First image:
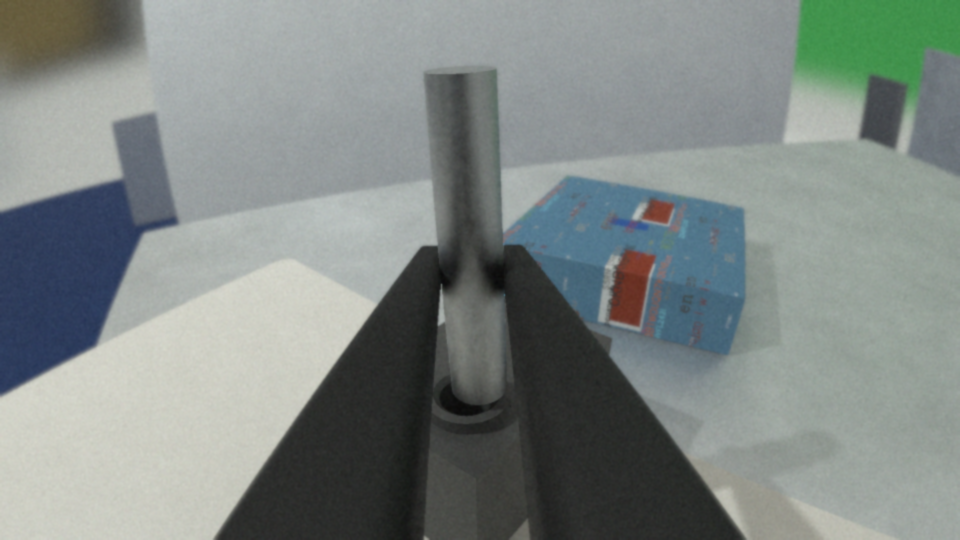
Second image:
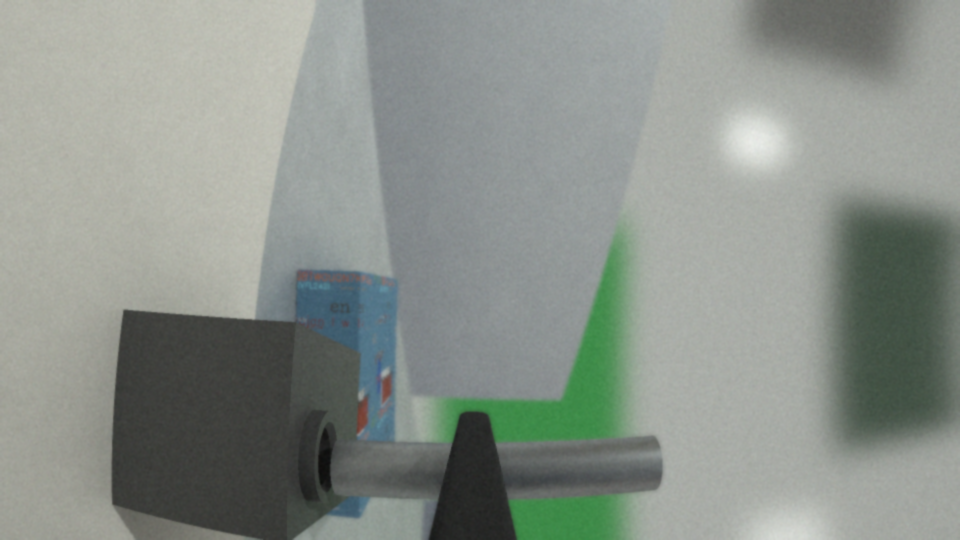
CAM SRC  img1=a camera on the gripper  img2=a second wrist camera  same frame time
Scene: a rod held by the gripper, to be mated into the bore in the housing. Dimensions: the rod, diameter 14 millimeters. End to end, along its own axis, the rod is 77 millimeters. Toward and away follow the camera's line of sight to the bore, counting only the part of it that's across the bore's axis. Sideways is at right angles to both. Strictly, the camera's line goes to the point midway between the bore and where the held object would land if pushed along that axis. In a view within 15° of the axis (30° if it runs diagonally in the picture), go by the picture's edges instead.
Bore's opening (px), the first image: [466, 392]
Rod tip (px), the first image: [479, 386]
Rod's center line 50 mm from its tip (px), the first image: [467, 199]
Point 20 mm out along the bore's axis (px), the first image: [465, 329]
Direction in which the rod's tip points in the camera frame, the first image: [0.05, 0.88, 0.48]
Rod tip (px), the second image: [338, 467]
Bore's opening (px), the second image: [328, 457]
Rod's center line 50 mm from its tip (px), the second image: [546, 469]
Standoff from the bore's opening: 2.2 mm
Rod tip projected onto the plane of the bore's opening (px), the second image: [330, 466]
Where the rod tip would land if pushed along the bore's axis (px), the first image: [479, 392]

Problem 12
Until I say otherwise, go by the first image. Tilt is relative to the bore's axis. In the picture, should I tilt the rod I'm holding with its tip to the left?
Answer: Yes

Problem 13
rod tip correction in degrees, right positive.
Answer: -2

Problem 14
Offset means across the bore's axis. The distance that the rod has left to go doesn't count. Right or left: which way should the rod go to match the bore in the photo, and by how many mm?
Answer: Left, 3.2 mm

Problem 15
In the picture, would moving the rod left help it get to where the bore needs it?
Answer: Yes

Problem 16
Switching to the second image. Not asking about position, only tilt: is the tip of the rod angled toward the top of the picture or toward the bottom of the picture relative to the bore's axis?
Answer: Down

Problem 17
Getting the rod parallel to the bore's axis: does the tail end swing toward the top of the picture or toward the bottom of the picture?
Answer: Down
